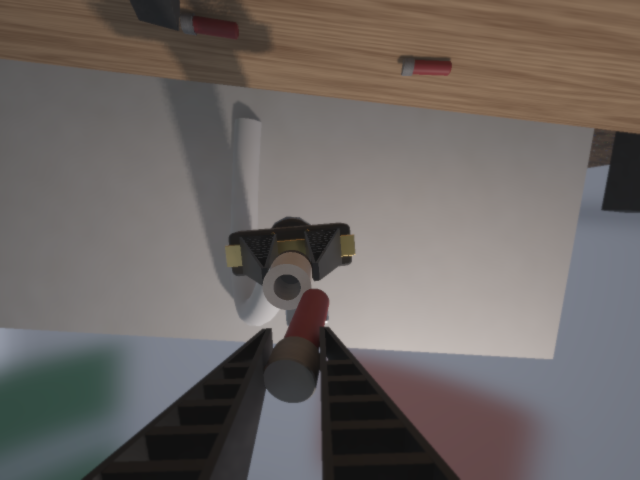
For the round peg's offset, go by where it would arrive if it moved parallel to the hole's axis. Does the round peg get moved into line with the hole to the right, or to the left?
left
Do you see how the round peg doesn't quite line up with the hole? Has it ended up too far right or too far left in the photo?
It's ended up too far right.
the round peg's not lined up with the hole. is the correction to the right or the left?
to the left
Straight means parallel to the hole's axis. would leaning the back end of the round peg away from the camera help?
no
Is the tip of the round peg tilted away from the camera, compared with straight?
No
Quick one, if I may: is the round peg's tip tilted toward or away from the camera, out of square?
Toward
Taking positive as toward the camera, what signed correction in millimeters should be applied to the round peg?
+1.2 mm
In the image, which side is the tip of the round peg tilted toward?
Right
